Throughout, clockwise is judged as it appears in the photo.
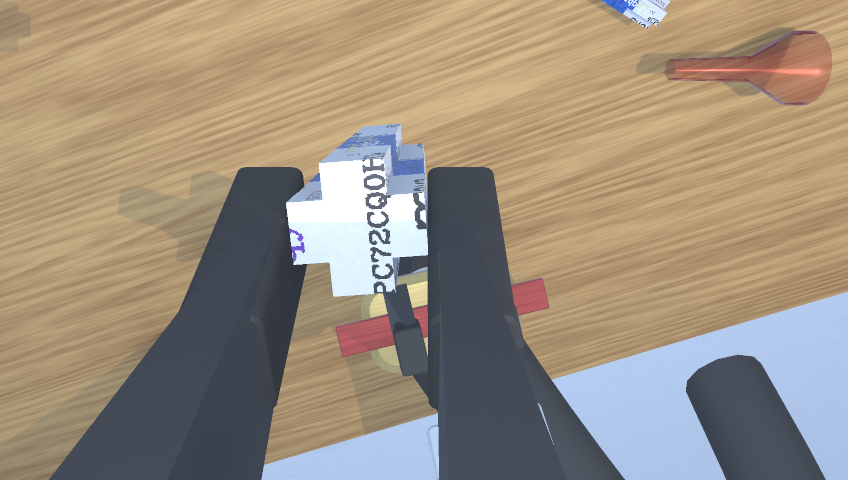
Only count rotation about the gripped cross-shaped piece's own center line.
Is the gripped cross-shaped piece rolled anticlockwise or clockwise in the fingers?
anticlockwise

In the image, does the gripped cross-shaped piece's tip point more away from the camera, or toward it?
away
